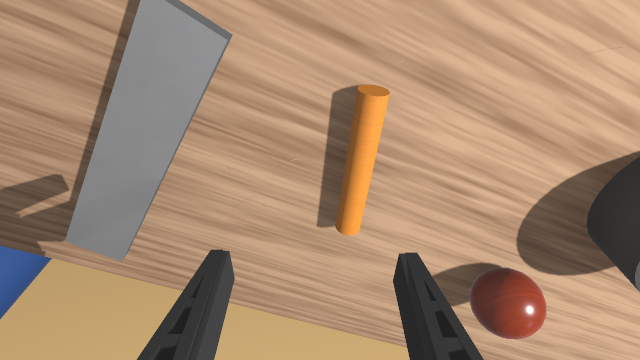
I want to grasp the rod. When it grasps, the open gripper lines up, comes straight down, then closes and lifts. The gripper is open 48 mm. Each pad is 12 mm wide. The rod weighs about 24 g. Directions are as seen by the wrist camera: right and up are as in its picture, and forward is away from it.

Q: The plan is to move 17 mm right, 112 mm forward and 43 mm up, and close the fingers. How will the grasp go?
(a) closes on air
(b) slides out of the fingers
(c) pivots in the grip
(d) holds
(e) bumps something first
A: d

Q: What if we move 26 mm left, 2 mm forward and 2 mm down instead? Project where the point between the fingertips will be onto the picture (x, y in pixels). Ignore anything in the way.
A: [226, 271]

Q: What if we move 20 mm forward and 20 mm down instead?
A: [315, 307]

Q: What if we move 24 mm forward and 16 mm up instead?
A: [315, 205]

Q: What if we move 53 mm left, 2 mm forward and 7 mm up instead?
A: [136, 241]

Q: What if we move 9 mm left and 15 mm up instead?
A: [283, 215]

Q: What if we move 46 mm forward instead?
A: [316, 238]

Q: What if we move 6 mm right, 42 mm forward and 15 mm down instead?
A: [329, 275]
